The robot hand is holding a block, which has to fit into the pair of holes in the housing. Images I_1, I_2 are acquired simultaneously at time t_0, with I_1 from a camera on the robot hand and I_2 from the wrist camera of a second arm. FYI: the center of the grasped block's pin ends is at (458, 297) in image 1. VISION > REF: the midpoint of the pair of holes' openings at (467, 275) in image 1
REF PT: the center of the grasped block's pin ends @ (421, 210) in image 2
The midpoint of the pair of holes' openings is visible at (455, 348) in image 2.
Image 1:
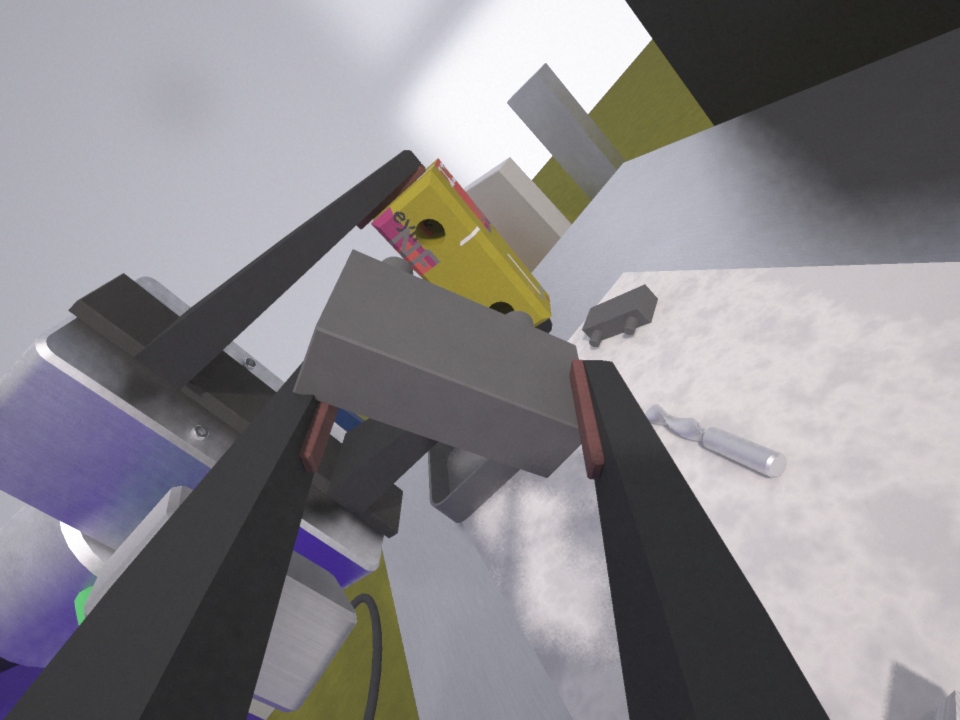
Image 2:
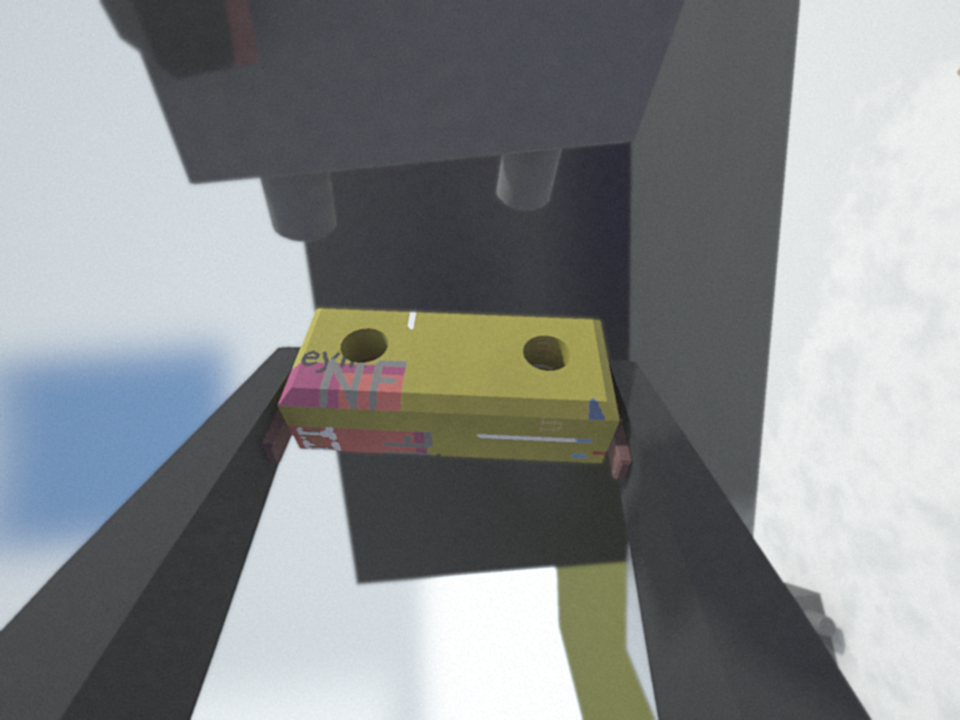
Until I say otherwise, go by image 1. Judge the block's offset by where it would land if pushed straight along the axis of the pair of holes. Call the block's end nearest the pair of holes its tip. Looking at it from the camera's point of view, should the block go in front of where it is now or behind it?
behind
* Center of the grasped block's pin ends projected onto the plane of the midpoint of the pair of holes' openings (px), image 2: (431, 332)
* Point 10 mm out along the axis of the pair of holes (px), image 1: (464, 291)
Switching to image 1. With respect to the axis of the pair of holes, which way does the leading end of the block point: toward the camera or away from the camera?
Toward
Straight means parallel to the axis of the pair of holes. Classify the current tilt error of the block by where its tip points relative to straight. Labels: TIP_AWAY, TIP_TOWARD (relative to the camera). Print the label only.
TIP_TOWARD
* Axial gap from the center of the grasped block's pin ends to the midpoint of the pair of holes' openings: 0.025 m
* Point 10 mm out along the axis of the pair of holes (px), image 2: (454, 307)
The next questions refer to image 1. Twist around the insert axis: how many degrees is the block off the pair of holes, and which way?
24°, counterclockwise
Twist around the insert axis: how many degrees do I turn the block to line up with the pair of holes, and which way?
24°, clockwise
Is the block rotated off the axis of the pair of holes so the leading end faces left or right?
Left
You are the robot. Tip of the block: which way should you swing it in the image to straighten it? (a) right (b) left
a
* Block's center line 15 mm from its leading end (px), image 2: (423, 102)
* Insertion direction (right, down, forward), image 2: [-0.01, 0.67, 0.74]
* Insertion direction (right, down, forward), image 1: [0.07, -0.57, 0.82]
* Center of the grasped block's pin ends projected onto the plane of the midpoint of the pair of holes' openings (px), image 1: (467, 256)
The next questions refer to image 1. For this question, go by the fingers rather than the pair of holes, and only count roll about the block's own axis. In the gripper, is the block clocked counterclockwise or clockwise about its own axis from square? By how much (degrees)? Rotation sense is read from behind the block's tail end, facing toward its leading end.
27° clockwise
